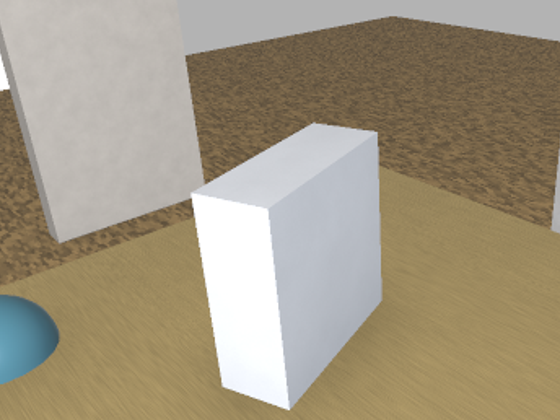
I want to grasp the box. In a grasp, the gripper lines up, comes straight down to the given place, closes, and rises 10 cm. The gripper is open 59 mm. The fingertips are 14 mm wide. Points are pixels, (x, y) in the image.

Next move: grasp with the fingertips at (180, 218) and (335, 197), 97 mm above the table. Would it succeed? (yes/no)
no
